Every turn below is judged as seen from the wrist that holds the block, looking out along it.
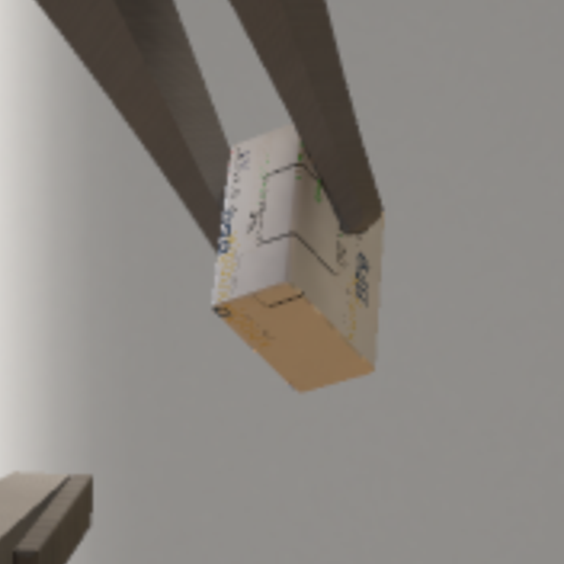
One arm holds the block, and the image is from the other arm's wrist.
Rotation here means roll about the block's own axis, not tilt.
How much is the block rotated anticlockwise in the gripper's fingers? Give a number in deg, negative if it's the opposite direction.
27
